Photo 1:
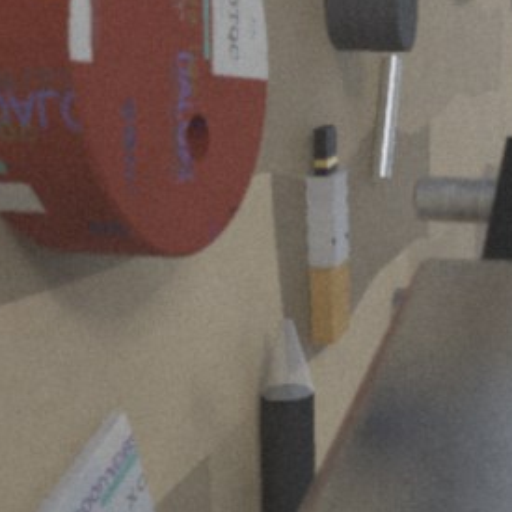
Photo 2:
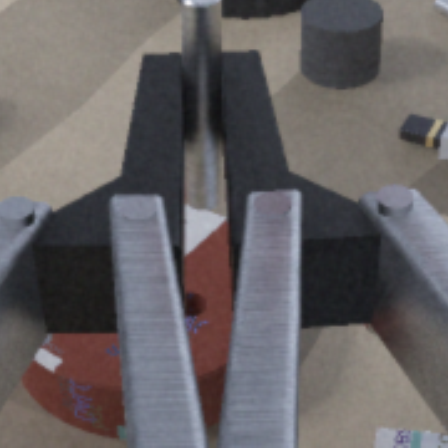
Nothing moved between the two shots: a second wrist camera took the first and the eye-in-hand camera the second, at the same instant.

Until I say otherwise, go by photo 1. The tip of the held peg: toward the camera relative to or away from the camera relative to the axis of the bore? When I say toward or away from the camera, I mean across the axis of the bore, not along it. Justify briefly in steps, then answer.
Photo 1: leading end at (417, 198), bore at (198, 138)
Photo 2: leading end at (204, 200), bore at (189, 304)
Let g be the gap along the axis, d the offset away from photo 1's camera, and s the offset downward in photo 1
s ≈ 7.1 mm
In photo 1 it looks 27.5 mm out along the axis: 0.9 g + 0.43 d - 0.01 s = 27.5
In photo 2 it looks 3.3 mm across the axis (right is positive): 0.68 d + 0.73 s = 3.3
Solving: g = 32.0 mm, d = -2.8 mm
Answer: toward
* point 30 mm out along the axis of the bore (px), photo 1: (409, 144)
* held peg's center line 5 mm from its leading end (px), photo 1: (454, 199)
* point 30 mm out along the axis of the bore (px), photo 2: (183, 185)
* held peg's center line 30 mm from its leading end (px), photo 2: (201, 49)
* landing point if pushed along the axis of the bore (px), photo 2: (208, 329)
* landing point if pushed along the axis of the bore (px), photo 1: (187, 190)
